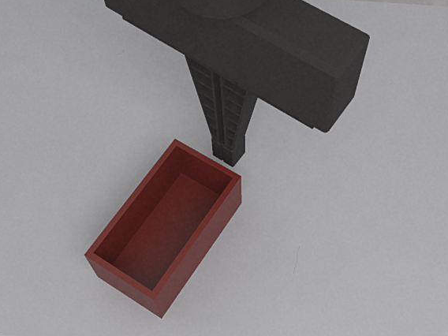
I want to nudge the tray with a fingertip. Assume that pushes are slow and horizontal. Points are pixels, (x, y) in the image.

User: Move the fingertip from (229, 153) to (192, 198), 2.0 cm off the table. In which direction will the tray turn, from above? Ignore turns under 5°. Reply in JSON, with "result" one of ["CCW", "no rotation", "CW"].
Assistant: {"result": "no rotation"}
